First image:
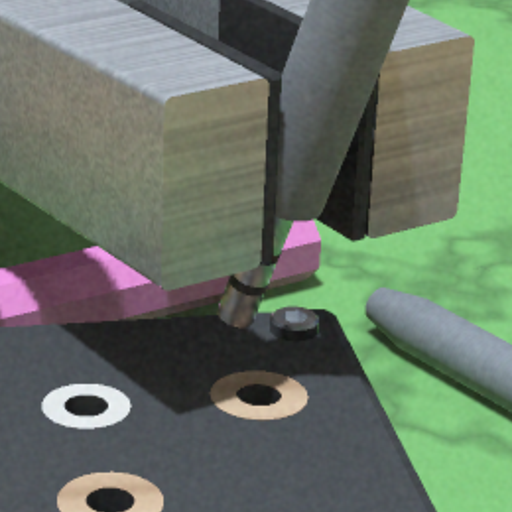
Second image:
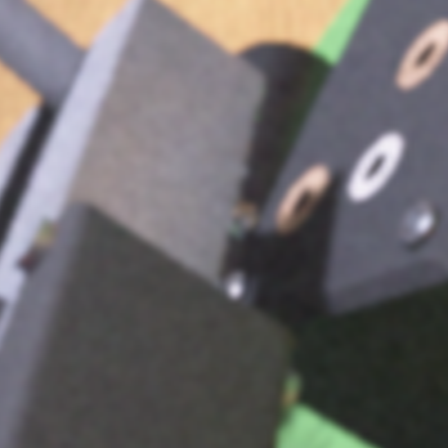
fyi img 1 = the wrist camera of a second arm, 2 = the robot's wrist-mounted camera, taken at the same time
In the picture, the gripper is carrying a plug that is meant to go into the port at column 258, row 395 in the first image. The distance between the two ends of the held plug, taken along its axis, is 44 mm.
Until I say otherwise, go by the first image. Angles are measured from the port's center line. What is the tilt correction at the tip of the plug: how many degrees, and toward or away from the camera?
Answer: 8.2° toward the camera
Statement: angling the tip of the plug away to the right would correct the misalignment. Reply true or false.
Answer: true
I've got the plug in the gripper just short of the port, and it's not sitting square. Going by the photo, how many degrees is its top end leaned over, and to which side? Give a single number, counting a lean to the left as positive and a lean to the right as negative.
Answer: -15.4°
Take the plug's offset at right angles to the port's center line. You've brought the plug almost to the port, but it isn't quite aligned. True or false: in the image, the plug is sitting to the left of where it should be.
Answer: True
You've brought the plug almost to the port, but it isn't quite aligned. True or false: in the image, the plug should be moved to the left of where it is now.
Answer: False
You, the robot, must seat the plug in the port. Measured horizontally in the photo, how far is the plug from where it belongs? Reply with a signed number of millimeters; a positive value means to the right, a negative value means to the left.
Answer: -2.6 mm
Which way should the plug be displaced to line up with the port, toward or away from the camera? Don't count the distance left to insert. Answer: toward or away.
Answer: toward
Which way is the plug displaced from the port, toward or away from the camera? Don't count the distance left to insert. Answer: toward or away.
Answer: away
